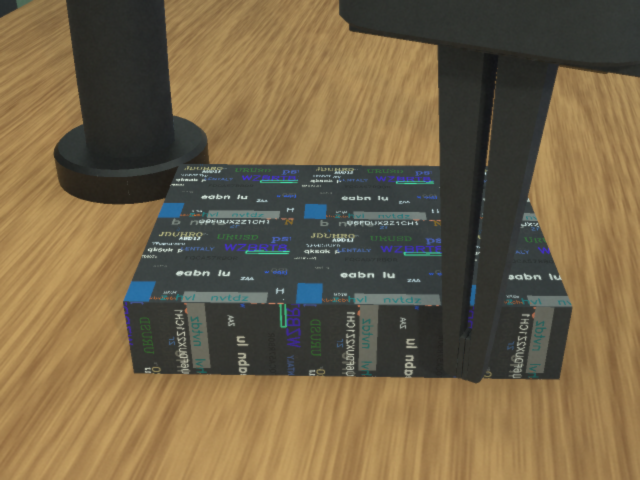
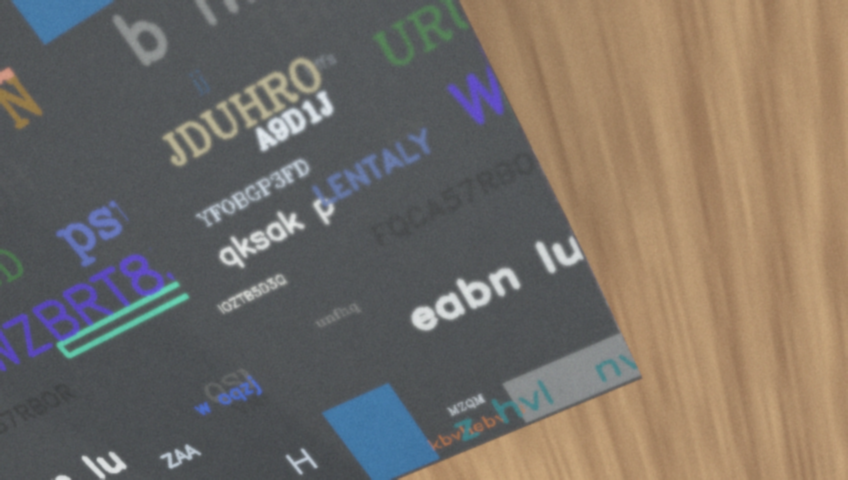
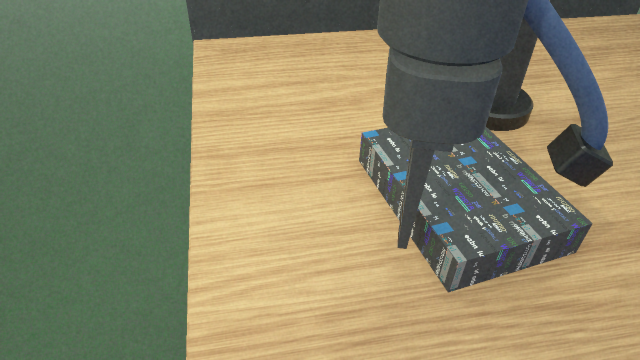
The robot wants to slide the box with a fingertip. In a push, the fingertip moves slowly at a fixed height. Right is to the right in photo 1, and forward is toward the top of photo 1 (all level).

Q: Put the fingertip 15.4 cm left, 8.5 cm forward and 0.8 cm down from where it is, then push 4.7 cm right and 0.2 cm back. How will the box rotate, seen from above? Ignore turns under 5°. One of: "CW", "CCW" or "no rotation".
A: no rotation
